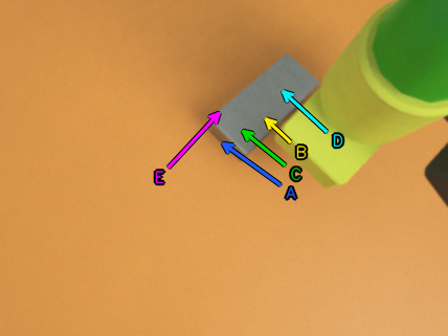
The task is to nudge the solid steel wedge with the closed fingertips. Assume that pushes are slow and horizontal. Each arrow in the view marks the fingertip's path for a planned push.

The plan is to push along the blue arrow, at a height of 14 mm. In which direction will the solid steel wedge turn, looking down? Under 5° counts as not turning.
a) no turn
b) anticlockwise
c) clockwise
c
